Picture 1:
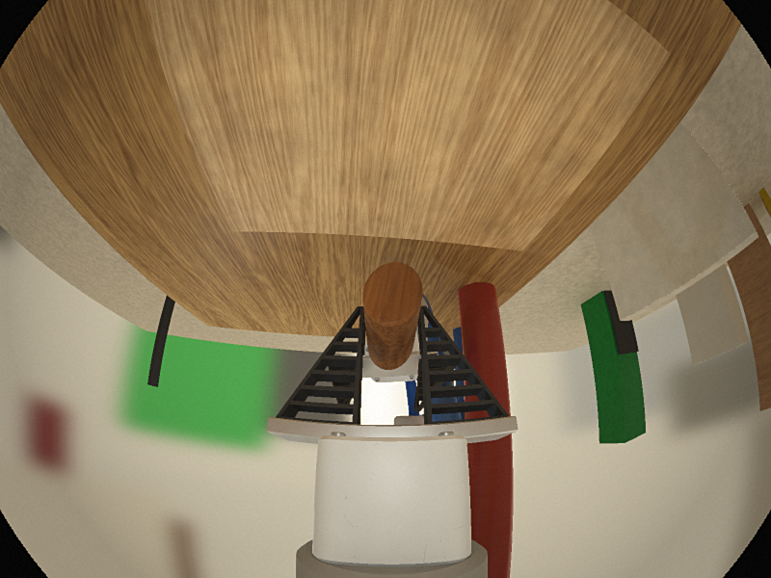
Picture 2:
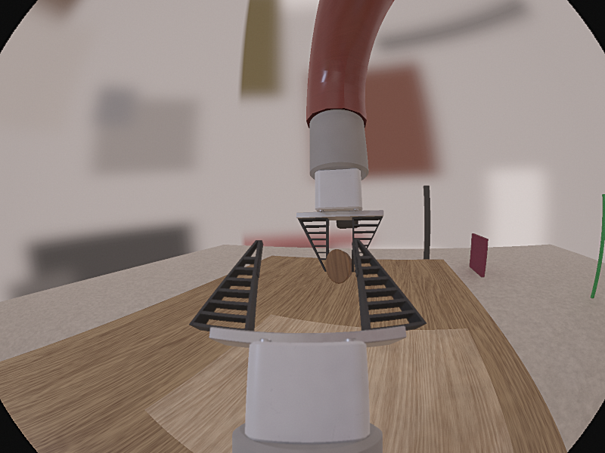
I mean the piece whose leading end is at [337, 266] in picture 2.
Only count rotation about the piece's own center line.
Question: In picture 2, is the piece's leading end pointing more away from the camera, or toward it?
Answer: Toward
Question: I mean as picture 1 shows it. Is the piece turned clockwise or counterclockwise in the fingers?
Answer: Clockwise
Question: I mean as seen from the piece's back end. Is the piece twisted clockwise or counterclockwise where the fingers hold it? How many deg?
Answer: Clockwise, 9°
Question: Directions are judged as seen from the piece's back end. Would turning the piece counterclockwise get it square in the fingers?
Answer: Yes
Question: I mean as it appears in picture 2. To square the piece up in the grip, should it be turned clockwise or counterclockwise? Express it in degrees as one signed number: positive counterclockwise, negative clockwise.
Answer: -9
